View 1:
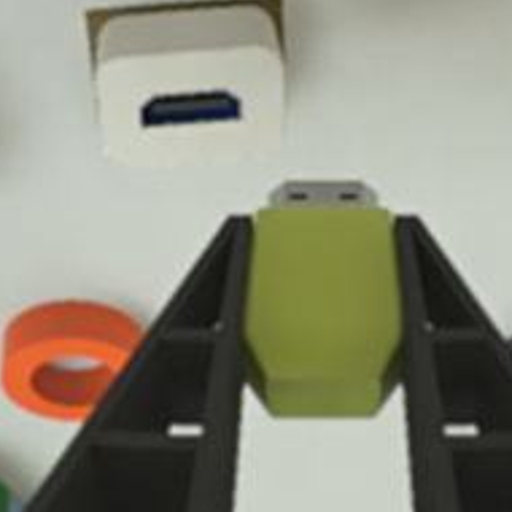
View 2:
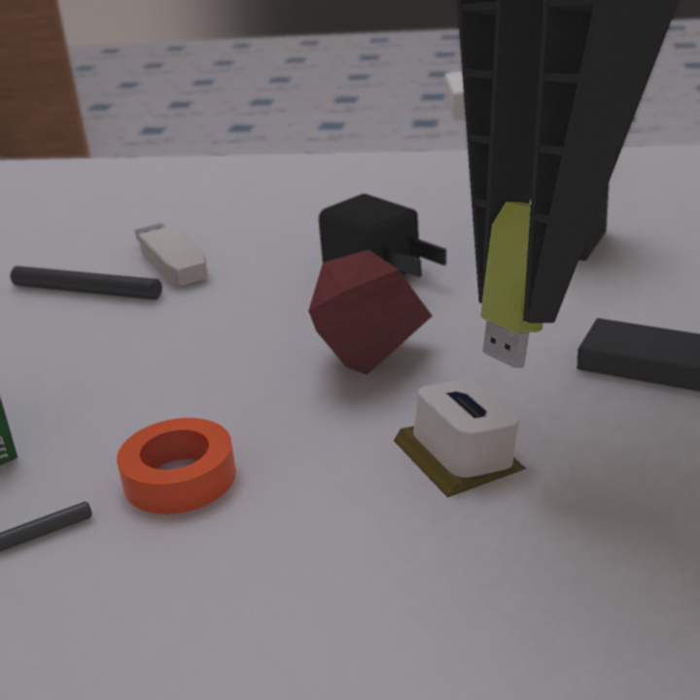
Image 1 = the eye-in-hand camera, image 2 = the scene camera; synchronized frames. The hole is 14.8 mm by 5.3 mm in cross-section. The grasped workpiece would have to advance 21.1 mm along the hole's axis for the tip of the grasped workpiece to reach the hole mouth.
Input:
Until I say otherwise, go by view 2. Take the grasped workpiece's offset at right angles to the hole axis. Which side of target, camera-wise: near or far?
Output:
Near.

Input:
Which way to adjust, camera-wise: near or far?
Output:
Far.
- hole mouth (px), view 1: (190, 108)
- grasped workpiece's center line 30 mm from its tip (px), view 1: (323, 344)
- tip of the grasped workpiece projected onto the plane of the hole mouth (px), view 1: (300, 109)

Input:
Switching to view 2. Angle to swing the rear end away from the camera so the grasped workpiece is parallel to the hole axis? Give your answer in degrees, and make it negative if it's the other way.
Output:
-11
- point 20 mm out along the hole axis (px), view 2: (476, 336)
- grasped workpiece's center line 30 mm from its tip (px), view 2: (522, 239)
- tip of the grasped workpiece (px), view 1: (323, 195)
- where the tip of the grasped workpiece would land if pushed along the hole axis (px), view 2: (494, 433)

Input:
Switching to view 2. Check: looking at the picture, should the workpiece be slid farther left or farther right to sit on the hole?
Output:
Farther left

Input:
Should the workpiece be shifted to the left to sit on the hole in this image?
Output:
Yes
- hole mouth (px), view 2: (468, 404)
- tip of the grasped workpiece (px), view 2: (505, 360)
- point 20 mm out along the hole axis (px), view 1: (197, 190)

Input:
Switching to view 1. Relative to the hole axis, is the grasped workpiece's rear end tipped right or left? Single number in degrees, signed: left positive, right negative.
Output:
9
